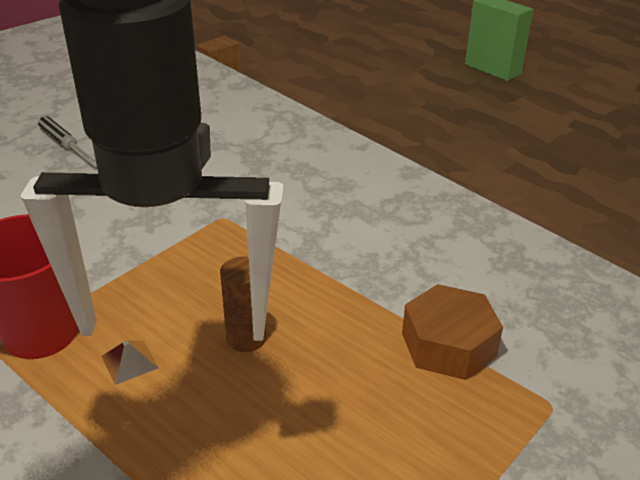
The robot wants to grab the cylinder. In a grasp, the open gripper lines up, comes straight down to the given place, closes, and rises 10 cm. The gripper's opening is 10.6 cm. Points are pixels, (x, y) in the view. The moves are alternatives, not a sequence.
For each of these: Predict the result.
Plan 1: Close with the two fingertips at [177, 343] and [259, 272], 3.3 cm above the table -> It slips out as the fingers close.
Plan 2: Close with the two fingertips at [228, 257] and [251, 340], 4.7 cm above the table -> It's held firmly, and lifts cleanly.
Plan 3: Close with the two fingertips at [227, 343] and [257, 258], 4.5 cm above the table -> It's held firmly, and lifts cleanly.
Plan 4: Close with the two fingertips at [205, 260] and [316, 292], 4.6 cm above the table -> The fingers miss it, and close on air.
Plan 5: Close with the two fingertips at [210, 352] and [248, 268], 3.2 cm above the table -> It's held firmly, and lifts cleanly.
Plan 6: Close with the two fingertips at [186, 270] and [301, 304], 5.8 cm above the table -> It's held firmly, and lifts cleanly.
